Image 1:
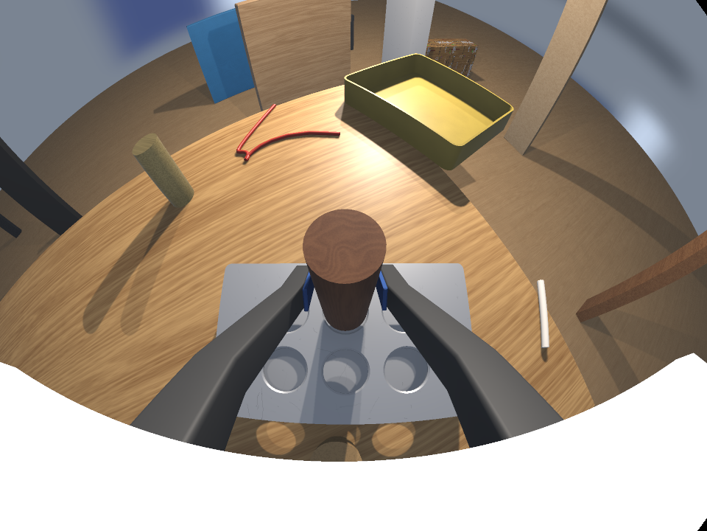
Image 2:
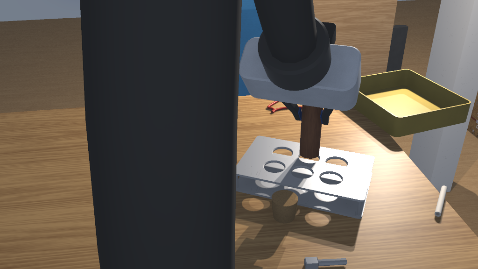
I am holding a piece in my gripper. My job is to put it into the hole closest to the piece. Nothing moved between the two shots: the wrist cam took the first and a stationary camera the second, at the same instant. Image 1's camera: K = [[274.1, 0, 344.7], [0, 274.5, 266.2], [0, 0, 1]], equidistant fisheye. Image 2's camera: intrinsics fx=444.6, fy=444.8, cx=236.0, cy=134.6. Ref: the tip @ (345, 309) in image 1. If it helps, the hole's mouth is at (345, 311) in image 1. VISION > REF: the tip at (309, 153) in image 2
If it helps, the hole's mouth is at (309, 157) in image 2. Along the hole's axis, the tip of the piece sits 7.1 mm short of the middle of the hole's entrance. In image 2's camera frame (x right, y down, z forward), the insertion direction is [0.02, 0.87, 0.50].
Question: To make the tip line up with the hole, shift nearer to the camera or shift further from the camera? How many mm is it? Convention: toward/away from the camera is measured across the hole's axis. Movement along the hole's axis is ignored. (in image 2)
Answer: further, 0.3 mm
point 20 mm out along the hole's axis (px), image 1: (345, 304)
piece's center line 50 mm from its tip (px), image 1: (345, 285)
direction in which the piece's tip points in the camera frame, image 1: [0.00, 0.39, 0.92]
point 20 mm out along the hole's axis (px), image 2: (309, 145)
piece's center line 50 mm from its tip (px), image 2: (311, 124)
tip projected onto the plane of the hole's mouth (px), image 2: (308, 157)
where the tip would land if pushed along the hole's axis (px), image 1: (345, 311)
